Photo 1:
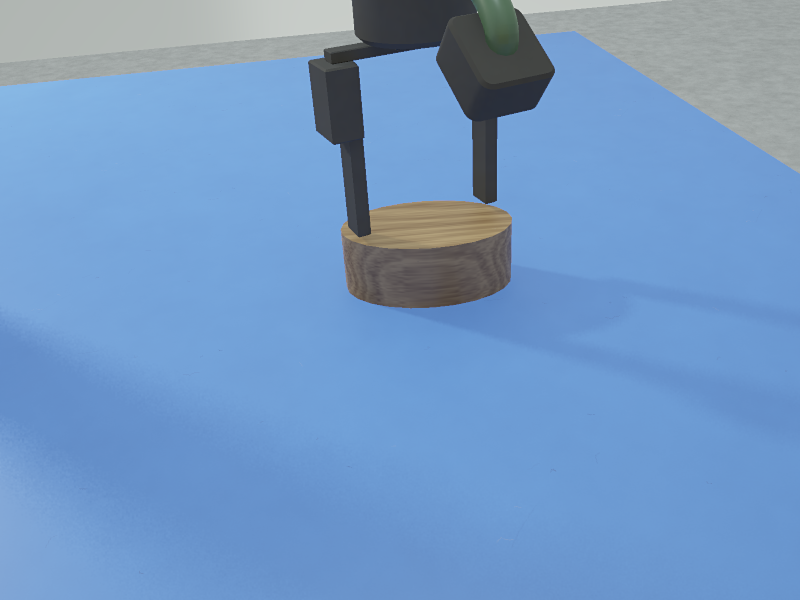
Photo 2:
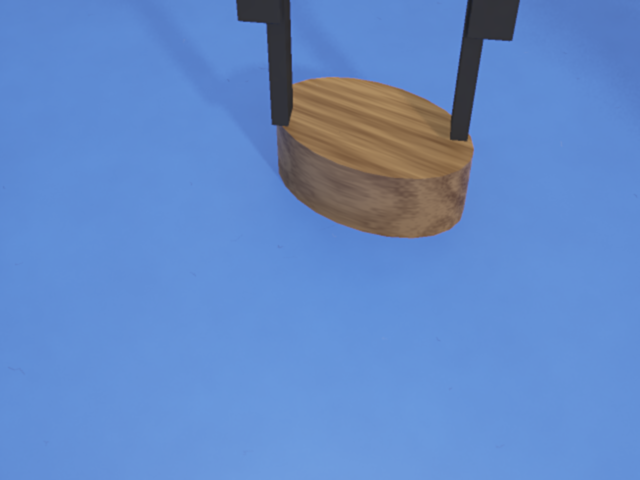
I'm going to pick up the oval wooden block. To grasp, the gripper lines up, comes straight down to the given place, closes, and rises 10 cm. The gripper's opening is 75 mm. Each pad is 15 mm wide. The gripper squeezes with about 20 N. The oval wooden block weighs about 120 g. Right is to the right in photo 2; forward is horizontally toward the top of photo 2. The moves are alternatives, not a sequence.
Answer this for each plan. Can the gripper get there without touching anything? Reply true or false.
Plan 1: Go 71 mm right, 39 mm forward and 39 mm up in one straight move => true
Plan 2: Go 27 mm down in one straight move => false
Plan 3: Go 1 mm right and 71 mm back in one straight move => true
